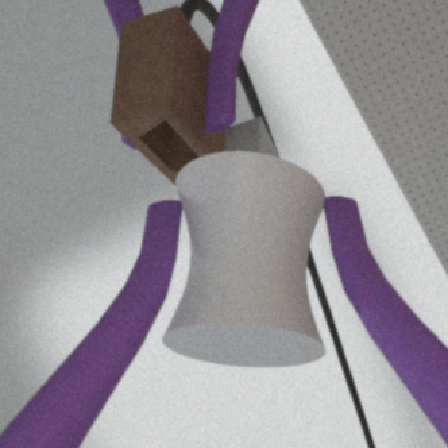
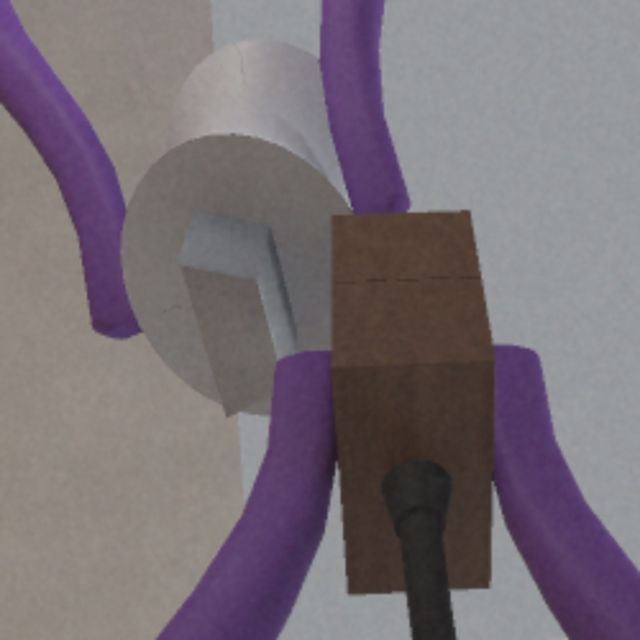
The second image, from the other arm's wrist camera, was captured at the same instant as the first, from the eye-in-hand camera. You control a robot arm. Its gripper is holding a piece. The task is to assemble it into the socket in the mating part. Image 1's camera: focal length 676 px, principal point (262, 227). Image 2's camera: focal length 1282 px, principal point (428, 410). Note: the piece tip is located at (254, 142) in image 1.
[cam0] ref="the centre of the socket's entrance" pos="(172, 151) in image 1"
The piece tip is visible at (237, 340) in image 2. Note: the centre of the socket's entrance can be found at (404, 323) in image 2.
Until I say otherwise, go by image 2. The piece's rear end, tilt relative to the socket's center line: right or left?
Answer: Right
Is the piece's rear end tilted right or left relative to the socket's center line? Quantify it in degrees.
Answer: 4° right
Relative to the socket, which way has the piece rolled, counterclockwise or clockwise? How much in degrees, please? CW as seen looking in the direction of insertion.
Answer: 8° clockwise
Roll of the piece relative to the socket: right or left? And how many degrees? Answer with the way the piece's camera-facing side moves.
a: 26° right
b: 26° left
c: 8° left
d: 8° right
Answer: c
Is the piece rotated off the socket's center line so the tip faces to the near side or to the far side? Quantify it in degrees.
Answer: 2° to the near side
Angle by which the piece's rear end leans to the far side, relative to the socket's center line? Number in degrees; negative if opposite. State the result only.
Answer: +2
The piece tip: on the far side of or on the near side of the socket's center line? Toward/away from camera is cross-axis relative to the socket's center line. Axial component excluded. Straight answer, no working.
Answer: Far side
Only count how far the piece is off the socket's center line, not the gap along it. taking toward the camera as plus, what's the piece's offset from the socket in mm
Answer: -3.9 mm
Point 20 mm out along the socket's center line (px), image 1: (168, 222)
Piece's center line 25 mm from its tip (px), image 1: (250, 238)
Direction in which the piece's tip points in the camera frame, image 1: [0.03, -0.92, 0.38]
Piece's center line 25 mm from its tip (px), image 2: (260, 248)
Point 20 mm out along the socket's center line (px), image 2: (398, 243)
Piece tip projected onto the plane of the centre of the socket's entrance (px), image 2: (237, 345)
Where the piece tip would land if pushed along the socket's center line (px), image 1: (254, 138)
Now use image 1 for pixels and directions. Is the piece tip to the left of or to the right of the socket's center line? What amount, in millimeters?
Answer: 19.9 mm right
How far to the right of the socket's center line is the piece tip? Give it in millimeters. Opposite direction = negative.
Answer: +19.9
